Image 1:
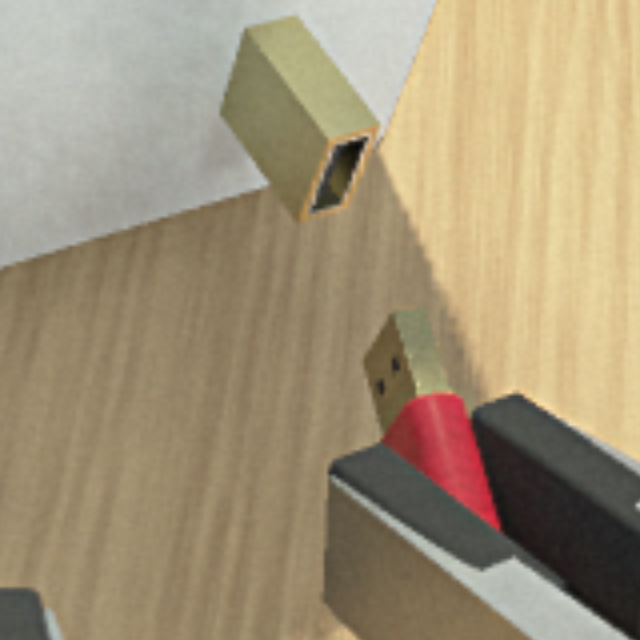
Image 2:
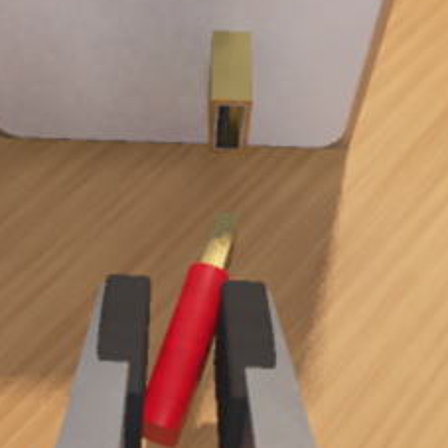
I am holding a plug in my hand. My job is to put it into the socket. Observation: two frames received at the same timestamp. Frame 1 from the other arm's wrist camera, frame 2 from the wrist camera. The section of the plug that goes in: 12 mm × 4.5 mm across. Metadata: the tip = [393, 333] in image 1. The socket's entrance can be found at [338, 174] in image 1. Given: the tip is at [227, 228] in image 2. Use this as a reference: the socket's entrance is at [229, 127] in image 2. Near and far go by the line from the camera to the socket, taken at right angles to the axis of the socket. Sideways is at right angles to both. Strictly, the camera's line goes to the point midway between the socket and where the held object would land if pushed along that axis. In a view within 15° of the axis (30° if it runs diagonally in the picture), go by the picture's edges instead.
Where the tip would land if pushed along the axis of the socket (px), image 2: [226, 159]

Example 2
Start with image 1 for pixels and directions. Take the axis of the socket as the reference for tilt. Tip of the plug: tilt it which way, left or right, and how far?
16° to the left

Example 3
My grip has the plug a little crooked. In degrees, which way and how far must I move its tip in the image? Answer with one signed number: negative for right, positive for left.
16°
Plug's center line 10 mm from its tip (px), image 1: [414, 407]
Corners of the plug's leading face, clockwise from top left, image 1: [392, 308], [426, 306], [393, 358], [360, 360]
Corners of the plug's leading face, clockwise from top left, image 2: [217, 209], [240, 215], [236, 246], [214, 240]
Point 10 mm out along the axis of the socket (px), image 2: [229, 167]
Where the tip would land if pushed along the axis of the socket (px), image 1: [319, 226]

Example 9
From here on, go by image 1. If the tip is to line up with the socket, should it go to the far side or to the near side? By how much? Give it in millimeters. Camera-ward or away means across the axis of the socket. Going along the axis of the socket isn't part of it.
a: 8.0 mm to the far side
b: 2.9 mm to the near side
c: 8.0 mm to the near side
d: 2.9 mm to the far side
c
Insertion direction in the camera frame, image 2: [0.03, -0.83, 0.56]
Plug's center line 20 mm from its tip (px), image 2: [196, 318]

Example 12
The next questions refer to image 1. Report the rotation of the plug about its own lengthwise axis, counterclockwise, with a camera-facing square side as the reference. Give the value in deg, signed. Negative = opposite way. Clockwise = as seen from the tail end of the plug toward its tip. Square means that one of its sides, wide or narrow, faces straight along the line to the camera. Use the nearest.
-28

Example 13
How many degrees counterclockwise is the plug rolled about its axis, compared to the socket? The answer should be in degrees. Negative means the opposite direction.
0
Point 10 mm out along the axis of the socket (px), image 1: [382, 236]

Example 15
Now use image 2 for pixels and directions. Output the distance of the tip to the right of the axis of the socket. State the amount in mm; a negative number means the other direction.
-0.6
